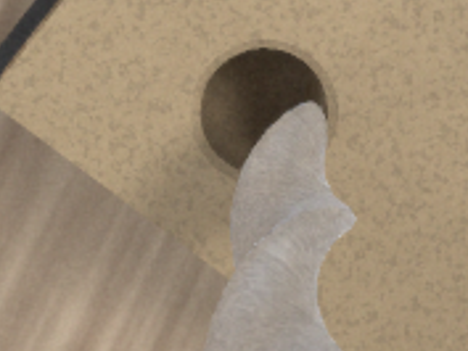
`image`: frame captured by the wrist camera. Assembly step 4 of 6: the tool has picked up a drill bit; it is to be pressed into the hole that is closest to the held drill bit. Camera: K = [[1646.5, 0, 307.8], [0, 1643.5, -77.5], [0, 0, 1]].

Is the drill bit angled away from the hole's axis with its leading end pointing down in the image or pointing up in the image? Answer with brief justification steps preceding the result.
Leading end at (299, 153)
30 mm back along its center line: (288, 264)
If it were straight, that would be at (326, 214)
The difference has a component of 51.1 px down in the image
At about 10.28 px/mm, that's 51.1 / 10.28 = 5.0 mm
Its rear end leans asin(5.0 / 30) = 10° that way, so its leading end points up in the image
So: Up
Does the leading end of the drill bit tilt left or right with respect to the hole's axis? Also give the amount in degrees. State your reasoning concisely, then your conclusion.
Leading end at (299, 153)
30 mm back along its center line: (288, 264)
If it were straight, that would be at (326, 214)
The difference has a component of 37.4 px left
At about 10.38 px/mm, that's 37.4 / 10.38 = 3.6 mm
Its rear end leans asin(3.6 / 30) = 7° that way, so its leading end points right
So: Right, 7°
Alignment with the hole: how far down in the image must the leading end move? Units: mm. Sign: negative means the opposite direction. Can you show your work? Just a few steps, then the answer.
Leading end at (299, 153), hole at (264, 112)
Gap along the axis ≈ 9.9 mm
Pushed straight in, it lands at (292, 137)
Its miss has a component of 25.2 px down in the image
Scale that way ≈ 8.27 px/mm
Offset = 25.2 / 8.27 = 3.0 mm
So: -3.0
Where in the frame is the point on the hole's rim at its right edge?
(328, 111)
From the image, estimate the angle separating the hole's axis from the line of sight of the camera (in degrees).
10°
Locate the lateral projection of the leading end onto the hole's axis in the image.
(270, 127)
